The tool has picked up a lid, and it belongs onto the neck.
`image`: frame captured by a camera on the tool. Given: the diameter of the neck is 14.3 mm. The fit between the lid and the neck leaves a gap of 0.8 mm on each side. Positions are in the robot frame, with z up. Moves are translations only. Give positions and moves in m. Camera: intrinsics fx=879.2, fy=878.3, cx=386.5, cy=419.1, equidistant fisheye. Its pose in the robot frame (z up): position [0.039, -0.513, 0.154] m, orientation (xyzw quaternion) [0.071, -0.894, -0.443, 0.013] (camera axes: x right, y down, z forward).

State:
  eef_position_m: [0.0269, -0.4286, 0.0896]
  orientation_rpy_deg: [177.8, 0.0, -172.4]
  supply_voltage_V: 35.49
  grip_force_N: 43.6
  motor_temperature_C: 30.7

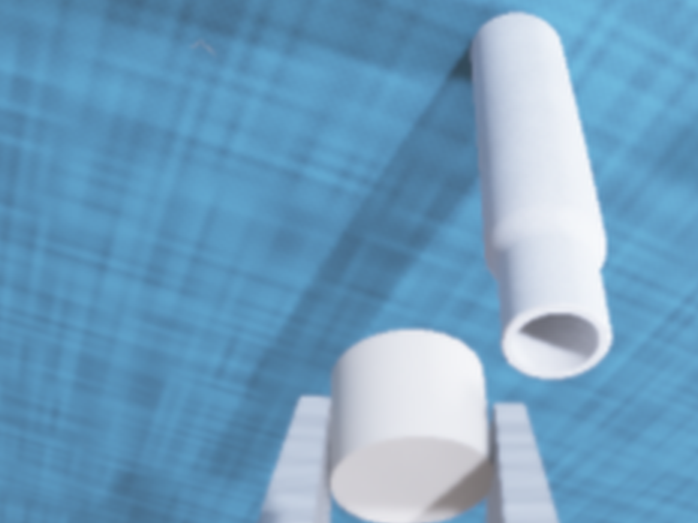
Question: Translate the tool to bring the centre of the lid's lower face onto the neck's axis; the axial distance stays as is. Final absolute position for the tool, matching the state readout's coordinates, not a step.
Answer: [0.0080, -0.4327, 0.0896]
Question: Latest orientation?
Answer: [177.8, 0.0, -172.4]
